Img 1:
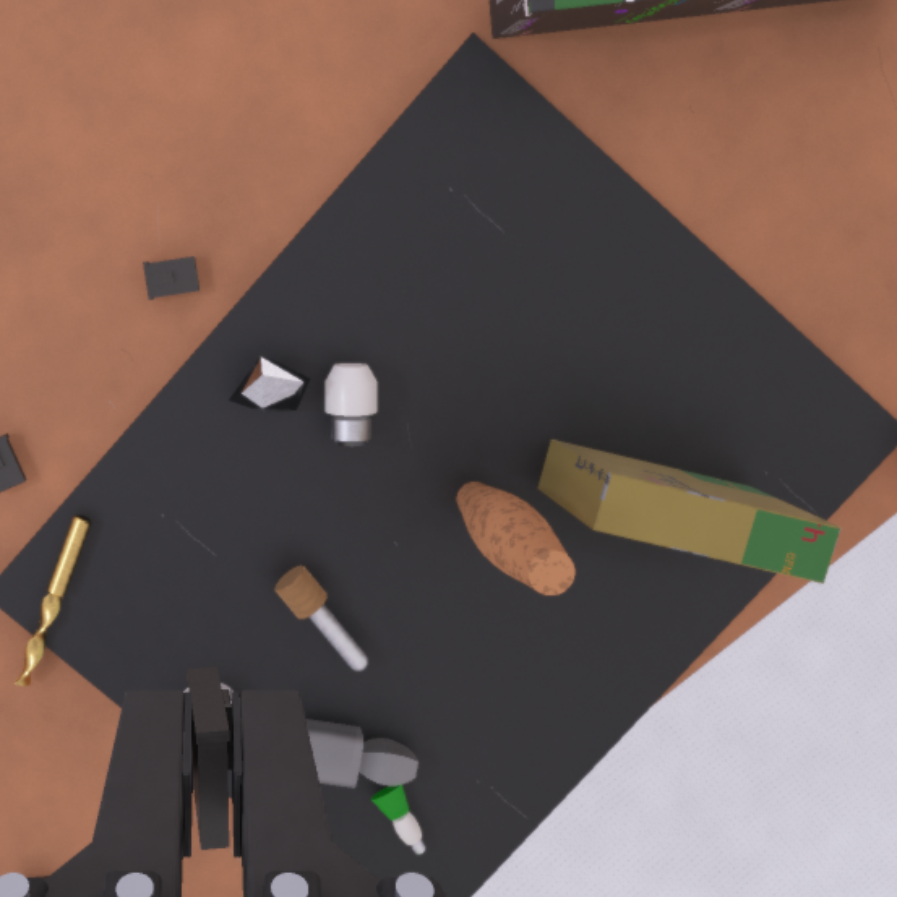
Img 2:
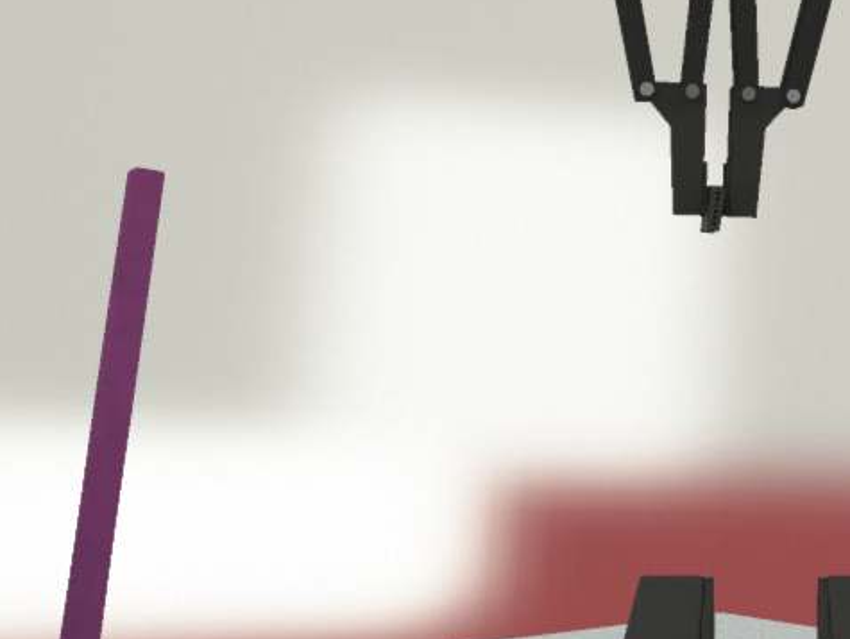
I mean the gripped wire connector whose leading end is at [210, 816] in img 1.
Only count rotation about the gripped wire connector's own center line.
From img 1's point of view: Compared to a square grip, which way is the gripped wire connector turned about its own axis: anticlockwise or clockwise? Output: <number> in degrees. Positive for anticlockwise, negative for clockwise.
6
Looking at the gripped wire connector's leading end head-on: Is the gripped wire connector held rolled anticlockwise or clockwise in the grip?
Clockwise
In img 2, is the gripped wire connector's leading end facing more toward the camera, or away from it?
Toward
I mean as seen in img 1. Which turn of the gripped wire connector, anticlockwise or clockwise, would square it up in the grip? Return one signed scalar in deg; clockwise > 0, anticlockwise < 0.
6
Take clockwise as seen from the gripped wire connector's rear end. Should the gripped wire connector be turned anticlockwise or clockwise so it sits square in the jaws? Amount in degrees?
6 deg clockwise
